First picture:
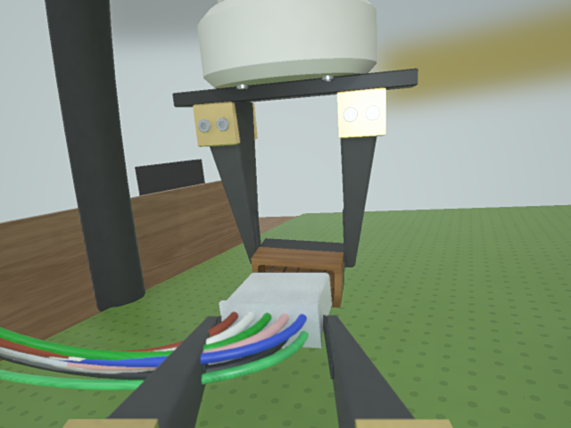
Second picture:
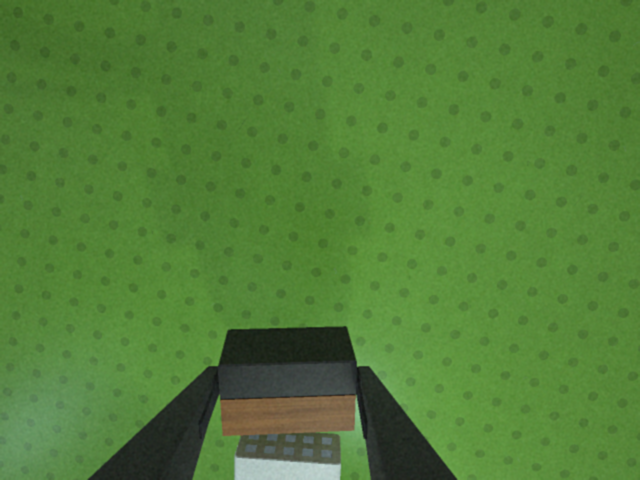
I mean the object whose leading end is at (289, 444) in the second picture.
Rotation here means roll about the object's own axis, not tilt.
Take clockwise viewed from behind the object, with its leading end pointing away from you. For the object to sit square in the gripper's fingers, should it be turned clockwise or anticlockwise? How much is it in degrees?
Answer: Clockwise, 5.1°
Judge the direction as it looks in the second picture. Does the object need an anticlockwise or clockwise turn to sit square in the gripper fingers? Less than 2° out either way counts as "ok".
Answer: Anticlockwise
